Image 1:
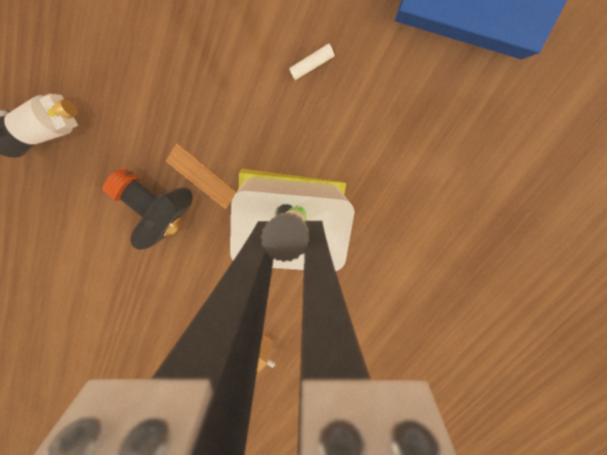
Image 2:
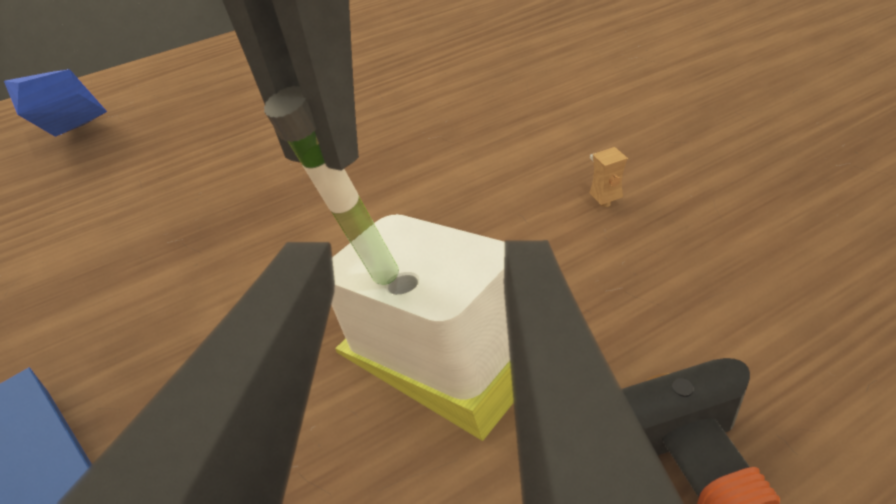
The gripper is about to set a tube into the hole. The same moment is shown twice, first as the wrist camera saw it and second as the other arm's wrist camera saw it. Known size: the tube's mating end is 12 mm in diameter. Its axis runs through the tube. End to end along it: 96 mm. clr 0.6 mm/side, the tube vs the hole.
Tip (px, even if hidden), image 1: (297, 215)
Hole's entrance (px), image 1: (285, 214)
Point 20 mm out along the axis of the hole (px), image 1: (286, 224)
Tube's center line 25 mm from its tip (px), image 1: (295, 218)
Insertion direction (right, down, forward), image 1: [-0.06, -0.36, 0.93]
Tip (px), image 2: (386, 274)
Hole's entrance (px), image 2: (402, 283)
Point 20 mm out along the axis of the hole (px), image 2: (389, 245)
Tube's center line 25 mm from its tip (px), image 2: (364, 237)
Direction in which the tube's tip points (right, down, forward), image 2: [0.27, 0.61, 0.75]
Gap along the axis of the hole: 3.3 mm
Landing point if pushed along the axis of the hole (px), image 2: (388, 280)
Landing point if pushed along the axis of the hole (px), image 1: (297, 213)
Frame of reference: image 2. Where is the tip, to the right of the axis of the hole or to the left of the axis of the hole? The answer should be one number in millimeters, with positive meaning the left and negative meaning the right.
5.3
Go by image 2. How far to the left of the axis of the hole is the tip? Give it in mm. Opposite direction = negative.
5.3
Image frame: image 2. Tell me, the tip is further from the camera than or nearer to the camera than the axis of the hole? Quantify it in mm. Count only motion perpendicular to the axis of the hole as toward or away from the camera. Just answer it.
5.2 mm further
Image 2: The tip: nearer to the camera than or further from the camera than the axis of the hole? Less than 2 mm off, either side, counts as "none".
Further
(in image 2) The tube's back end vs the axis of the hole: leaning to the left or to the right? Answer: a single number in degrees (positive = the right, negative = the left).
-7
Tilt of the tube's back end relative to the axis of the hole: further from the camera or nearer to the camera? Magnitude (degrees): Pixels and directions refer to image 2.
13° nearer
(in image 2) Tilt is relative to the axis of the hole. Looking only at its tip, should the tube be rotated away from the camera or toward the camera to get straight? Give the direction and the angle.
Toward the camera, 13°
